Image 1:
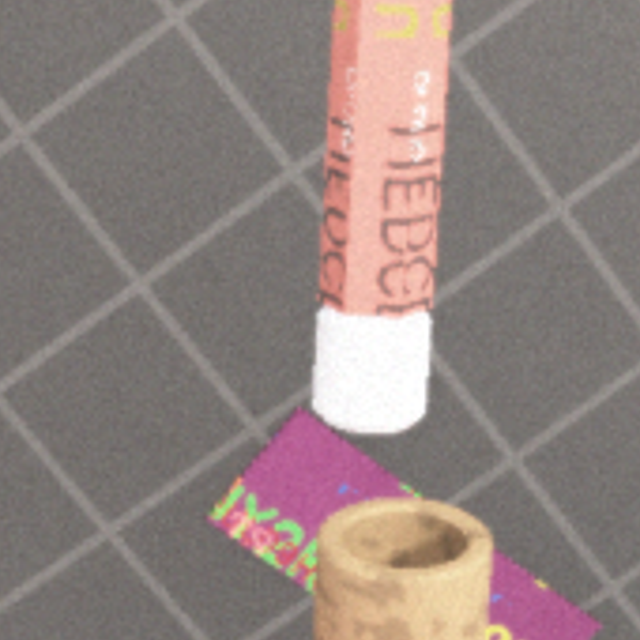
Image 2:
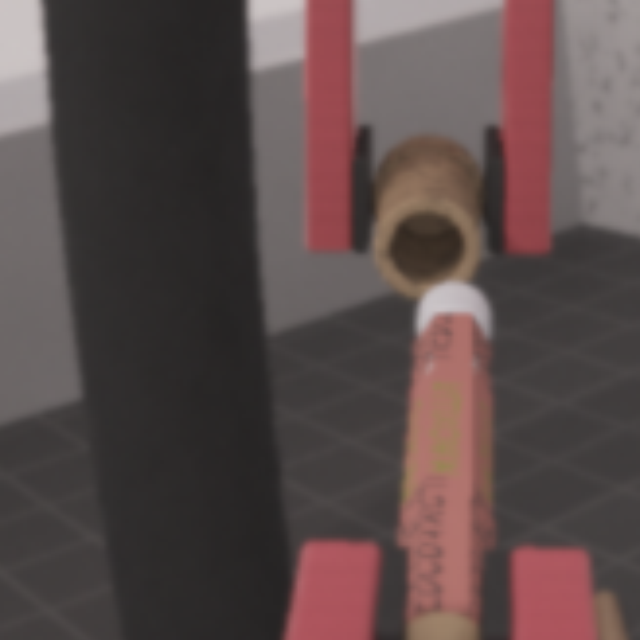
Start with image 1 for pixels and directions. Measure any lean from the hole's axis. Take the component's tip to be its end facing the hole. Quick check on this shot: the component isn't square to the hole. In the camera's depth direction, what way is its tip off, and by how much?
Toward the camera, 5.8°

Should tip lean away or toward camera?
away

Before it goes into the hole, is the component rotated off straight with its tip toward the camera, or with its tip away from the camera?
It's rotated with its tip toward the camera.

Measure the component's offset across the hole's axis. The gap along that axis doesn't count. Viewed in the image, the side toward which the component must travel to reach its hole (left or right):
Right

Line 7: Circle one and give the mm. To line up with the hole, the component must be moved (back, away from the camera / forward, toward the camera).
Forward, toward the camera, 6.9 mm

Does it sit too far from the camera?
Yes.
